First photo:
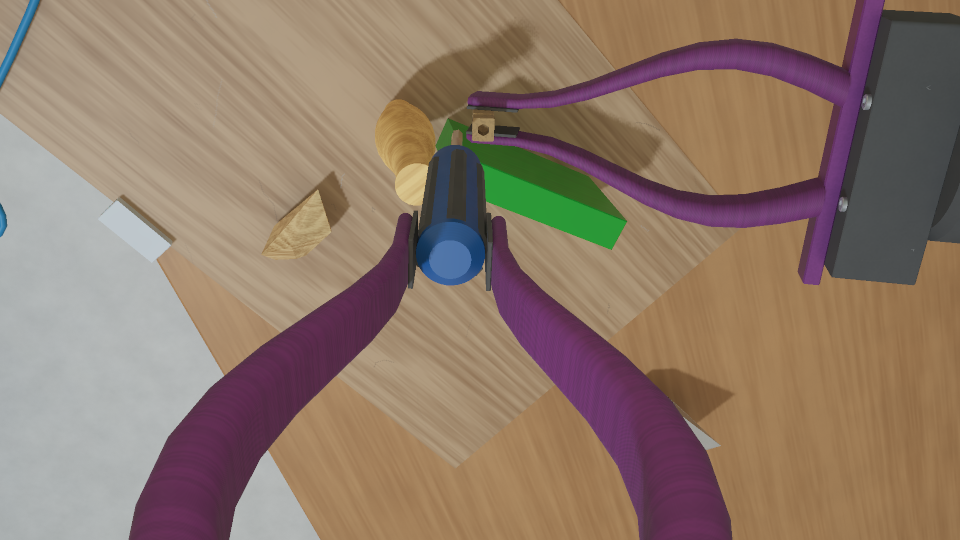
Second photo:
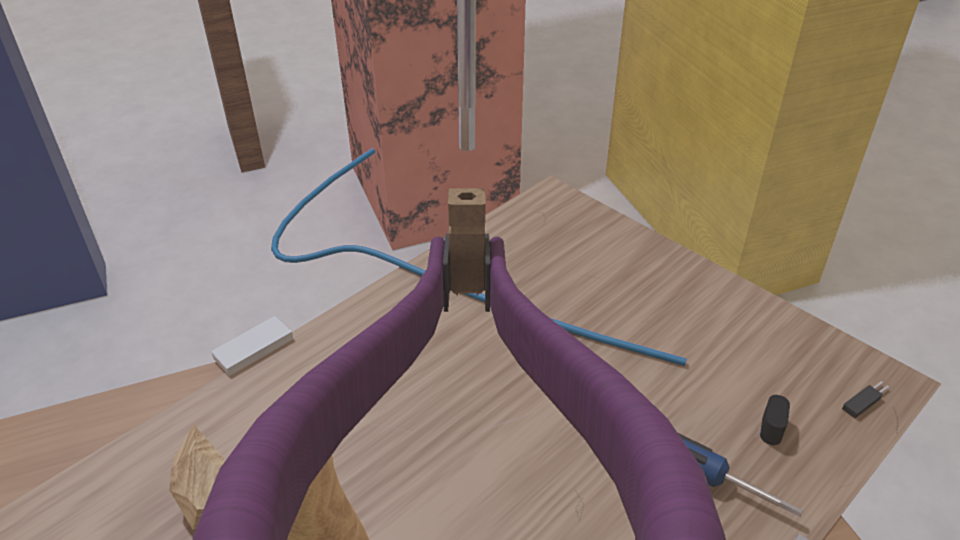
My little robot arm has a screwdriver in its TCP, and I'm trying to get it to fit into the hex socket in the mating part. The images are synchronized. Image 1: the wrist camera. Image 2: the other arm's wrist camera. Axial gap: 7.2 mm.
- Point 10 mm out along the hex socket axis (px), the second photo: (466,153)
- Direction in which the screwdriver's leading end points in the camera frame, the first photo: [-0.01, -0.41, 0.91]
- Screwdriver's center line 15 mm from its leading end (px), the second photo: (466,82)

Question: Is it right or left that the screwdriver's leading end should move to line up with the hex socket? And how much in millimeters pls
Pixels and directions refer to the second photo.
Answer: 0.1 mm left
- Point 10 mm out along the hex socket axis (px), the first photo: (483,137)
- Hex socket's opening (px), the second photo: (466,196)
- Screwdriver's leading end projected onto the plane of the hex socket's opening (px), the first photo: (457,128)
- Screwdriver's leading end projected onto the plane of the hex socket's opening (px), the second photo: (467,178)

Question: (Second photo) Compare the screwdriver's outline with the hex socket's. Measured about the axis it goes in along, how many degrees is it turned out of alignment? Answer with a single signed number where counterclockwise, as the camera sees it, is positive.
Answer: -16 degrees

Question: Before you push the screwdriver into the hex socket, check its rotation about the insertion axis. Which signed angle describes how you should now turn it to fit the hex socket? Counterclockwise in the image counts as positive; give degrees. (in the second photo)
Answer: +16°

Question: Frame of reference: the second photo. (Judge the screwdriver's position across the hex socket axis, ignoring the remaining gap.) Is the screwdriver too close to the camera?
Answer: No.
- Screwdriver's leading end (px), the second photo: (467,148)
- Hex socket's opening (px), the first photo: (483,129)
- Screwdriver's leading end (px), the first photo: (457,134)
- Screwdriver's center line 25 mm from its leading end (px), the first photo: (455,156)
